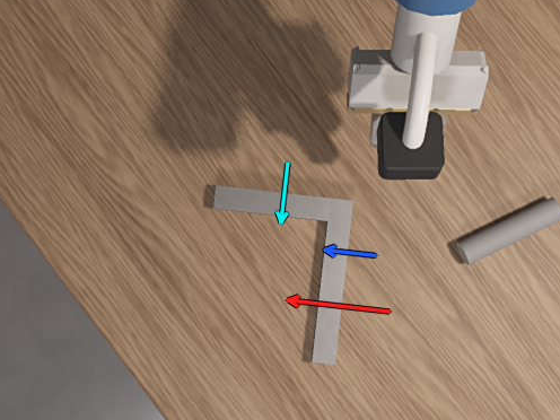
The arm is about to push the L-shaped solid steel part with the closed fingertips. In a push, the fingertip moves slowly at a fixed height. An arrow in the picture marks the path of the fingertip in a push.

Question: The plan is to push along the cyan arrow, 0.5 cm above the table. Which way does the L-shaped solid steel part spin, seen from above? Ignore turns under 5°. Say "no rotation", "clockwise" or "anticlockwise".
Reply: anticlockwise
